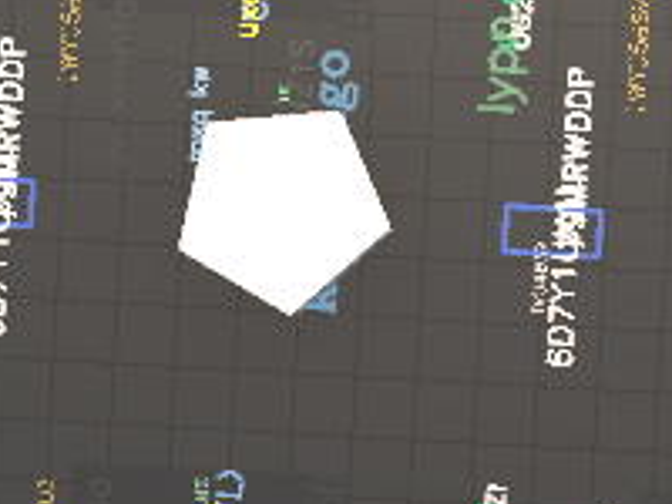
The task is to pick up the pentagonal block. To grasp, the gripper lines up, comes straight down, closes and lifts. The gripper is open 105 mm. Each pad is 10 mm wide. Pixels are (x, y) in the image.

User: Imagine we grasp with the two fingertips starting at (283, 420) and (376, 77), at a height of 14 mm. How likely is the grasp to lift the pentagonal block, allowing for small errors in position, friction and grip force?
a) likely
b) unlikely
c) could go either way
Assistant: c
